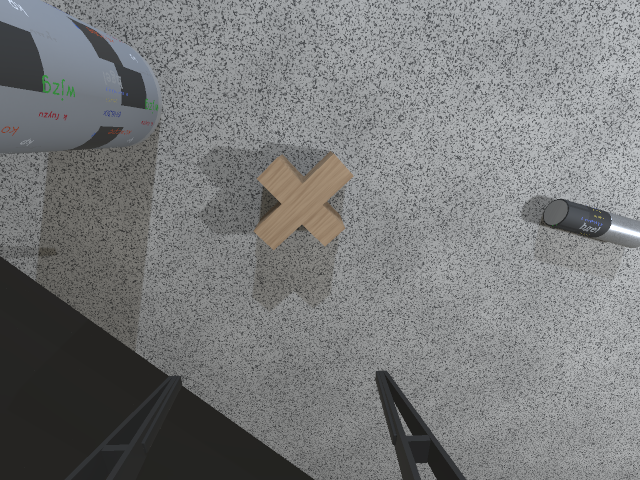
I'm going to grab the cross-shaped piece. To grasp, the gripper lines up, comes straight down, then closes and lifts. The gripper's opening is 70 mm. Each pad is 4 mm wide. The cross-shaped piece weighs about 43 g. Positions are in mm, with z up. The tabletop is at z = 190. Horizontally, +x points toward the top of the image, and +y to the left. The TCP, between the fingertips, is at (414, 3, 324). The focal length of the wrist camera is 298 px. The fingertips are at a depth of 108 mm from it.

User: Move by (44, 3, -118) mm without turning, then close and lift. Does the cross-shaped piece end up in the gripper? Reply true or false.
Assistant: true

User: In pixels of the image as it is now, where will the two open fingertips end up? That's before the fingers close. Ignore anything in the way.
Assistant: (237, 196) and (339, 195)

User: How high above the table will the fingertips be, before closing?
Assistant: 16 mm
